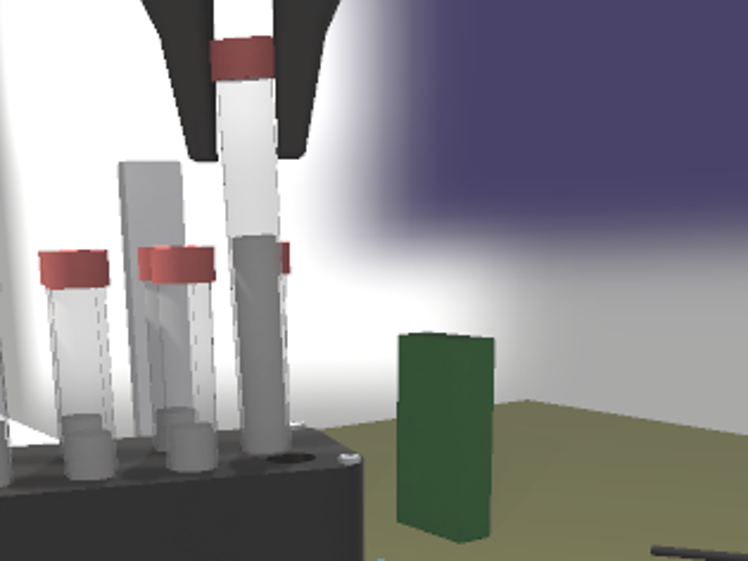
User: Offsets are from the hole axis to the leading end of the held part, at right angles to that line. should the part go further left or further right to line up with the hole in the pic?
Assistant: further right
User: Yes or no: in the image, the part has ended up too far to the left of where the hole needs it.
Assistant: Yes
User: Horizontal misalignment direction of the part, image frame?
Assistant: left
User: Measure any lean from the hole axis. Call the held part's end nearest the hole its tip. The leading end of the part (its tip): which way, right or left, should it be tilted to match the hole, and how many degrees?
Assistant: Left, 1.6°
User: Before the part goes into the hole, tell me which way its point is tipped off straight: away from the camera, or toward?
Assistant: Away
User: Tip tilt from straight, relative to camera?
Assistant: 4.6° away from the camera.
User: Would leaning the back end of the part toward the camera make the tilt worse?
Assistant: Yes
